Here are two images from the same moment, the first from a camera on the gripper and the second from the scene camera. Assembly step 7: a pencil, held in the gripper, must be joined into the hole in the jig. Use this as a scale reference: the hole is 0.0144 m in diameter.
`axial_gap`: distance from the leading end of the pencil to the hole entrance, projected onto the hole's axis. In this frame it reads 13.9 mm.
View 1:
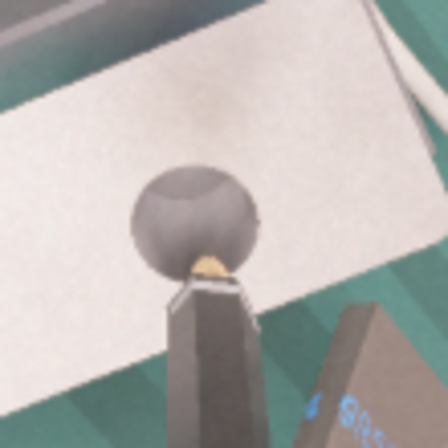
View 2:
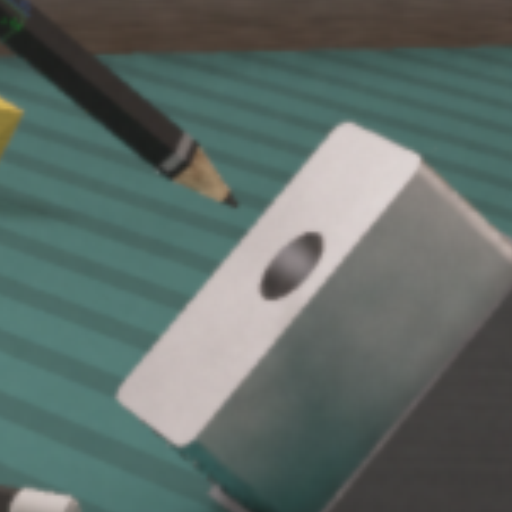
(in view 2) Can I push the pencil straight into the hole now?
No. Tilt the pencil's tail end 3° up in the image, pivoting on its leading end. Shift the pencil 2.1 mm towards the camera. Then push it straight in.
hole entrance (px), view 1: (194, 225)
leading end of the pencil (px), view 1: (207, 256)
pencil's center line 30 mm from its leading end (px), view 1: (216, 395)
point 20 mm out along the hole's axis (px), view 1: (207, 302)
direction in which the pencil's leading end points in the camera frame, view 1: [0.12, -0.22, 0.97]
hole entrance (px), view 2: (291, 266)
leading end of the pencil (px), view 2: (236, 206)
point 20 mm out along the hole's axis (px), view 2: (211, 192)
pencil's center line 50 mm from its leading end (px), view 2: (19, 25)
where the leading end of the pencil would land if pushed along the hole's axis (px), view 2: (292, 257)
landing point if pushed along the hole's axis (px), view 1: (198, 205)
